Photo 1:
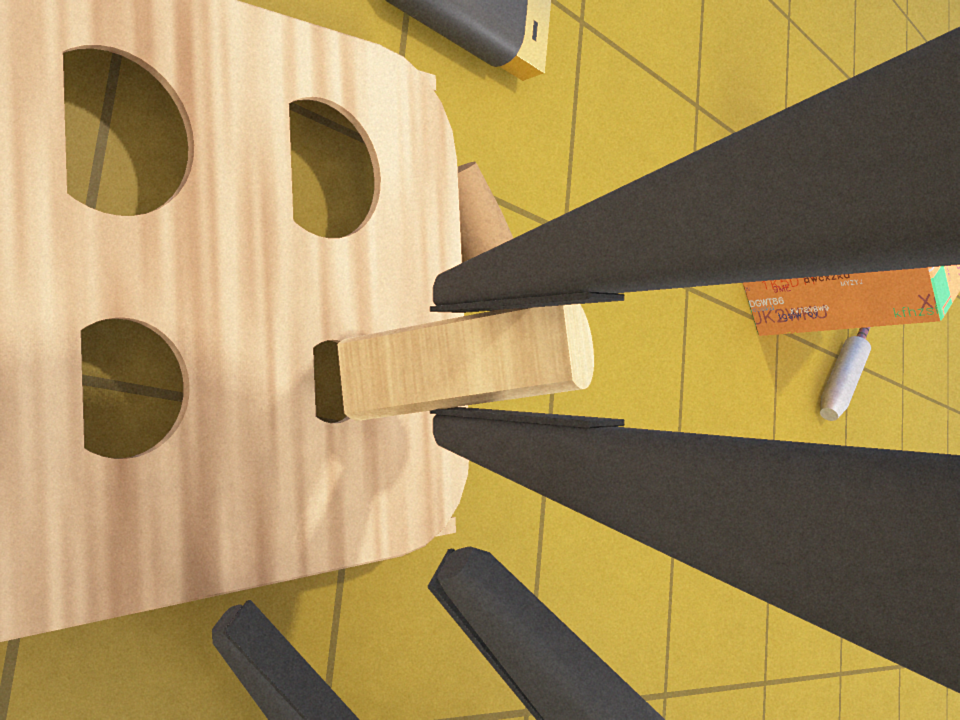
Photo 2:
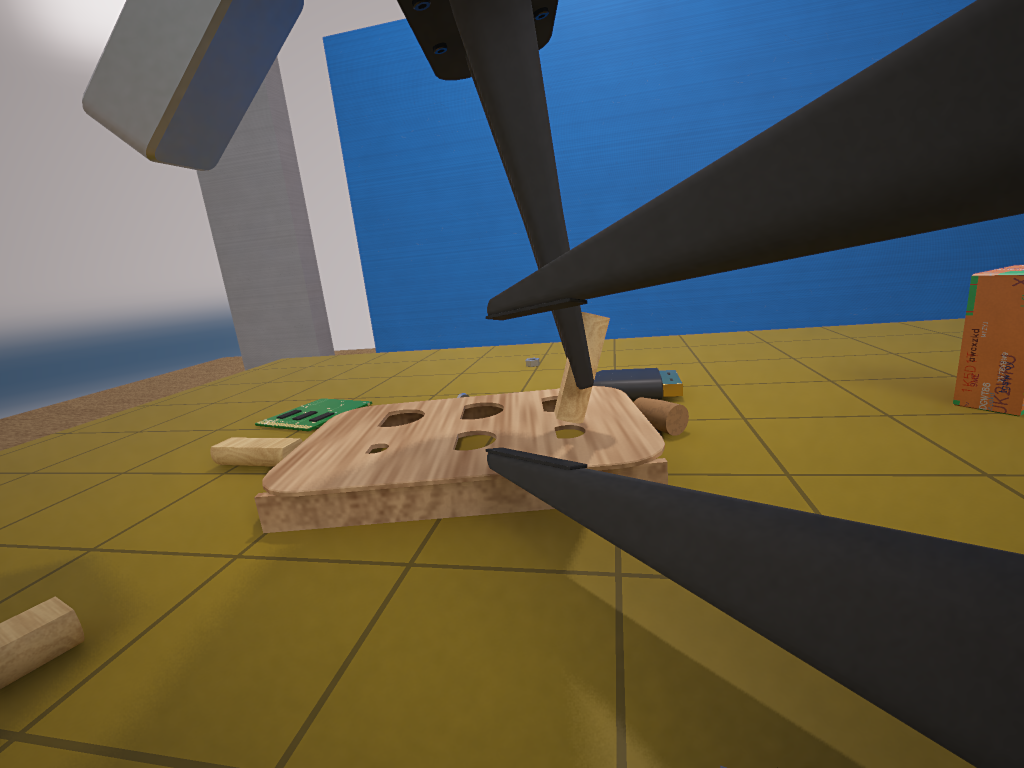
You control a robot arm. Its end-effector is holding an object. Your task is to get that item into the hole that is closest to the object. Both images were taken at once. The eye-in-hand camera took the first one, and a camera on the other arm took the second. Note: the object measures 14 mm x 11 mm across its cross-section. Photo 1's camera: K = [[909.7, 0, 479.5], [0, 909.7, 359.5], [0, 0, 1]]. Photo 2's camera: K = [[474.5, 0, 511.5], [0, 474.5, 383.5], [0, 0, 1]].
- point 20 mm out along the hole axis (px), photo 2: [563, 381]
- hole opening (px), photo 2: [566, 431]
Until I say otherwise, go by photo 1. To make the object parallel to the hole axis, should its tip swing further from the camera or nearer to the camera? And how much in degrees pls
18.2° further
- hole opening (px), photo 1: [334, 381]
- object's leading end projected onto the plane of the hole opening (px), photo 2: [566, 431]
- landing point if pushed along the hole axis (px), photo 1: [334, 380]
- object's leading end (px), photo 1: [354, 379]
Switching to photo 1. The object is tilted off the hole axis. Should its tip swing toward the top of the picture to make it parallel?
yes
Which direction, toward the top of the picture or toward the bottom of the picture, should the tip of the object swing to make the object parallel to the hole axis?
up
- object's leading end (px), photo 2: [565, 417]
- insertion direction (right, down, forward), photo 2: [0.10, 0.96, 0.25]
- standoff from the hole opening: 5.7 mm
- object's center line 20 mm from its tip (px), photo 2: [578, 366]
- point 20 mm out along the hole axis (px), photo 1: [411, 376]
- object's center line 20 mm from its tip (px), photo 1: [459, 361]
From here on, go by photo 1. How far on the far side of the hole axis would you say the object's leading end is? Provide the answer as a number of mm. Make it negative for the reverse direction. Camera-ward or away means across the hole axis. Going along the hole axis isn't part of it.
-0.1
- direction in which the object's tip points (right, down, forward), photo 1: [-0.89, 0.15, 0.43]
